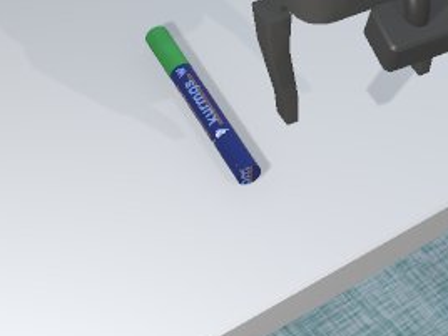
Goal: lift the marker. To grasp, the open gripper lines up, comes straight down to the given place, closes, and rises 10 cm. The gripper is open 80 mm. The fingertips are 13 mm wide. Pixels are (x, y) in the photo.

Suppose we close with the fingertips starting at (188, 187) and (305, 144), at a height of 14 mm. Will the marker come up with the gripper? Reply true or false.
false
